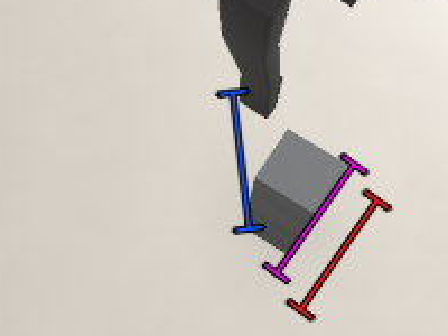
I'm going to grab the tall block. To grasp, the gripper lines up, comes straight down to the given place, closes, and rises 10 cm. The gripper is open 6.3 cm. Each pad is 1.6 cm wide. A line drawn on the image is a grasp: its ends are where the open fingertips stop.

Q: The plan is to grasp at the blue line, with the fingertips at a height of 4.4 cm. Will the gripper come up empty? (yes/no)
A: yes
